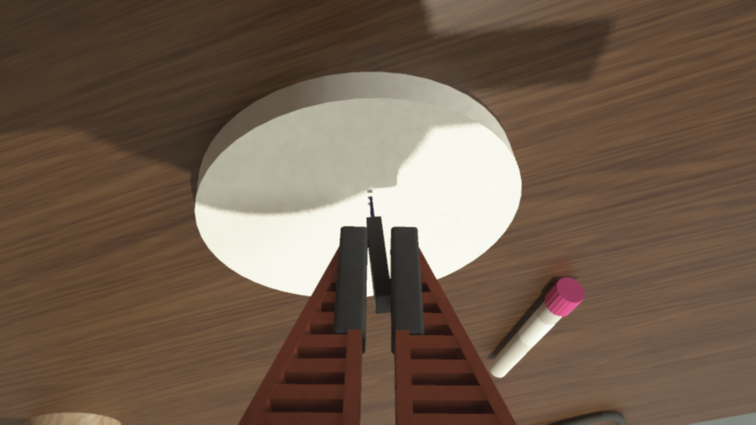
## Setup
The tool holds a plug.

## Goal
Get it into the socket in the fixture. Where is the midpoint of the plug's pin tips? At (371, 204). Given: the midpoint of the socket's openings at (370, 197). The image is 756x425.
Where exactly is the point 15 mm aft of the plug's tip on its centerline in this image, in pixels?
(377, 256)

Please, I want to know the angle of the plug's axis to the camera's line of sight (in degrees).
52.4

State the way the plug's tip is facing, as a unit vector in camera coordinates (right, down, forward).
[-0.11, -0.80, 0.59]

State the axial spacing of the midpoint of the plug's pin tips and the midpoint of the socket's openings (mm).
6.1

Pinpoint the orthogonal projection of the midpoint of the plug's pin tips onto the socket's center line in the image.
(372, 216)

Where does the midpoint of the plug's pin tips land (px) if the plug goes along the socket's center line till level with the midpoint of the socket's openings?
(368, 185)

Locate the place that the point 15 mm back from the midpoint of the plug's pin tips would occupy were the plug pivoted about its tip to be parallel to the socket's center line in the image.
(377, 256)

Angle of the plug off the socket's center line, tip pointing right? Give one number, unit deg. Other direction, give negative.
0.0

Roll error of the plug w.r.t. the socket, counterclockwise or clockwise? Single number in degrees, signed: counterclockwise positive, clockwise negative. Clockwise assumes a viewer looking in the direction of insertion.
0.0

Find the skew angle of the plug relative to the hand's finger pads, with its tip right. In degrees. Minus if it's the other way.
-6.5

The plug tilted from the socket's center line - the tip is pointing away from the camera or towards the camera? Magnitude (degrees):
0.0°

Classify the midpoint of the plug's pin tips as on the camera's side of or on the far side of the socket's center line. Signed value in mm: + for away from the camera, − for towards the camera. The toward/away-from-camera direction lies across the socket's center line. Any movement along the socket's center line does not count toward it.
-5.0

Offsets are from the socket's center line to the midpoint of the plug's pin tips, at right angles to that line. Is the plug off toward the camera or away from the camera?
toward the camera

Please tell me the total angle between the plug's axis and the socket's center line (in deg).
0.0
